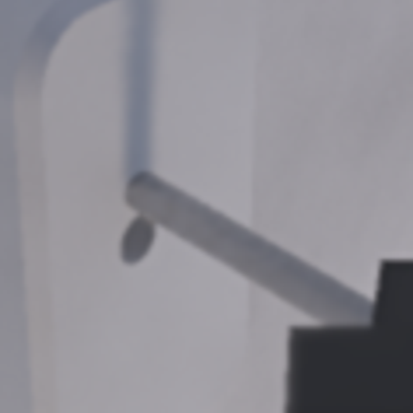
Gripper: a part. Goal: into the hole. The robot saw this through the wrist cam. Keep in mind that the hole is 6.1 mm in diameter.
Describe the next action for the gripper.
Tilt the part's tail end 6° up in the image and 10° away from the camera, pivoting on its tip. Shift the part 5.0 mm down in the image and 4.2 mm away from the camera. Then slide it straight in.
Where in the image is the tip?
(141, 189)
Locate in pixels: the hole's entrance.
(138, 239)
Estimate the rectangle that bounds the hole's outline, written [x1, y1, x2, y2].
[120, 212, 156, 265]
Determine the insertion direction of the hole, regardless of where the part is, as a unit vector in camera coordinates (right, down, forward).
[-0.84, -0.33, 0.43]
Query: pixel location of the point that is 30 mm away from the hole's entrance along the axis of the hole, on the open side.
(370, 339)
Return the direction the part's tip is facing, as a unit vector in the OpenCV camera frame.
[-0.72, -0.39, 0.57]
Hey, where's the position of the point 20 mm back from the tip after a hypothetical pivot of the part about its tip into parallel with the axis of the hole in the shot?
(295, 253)
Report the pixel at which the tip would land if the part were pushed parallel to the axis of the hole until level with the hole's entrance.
(136, 188)
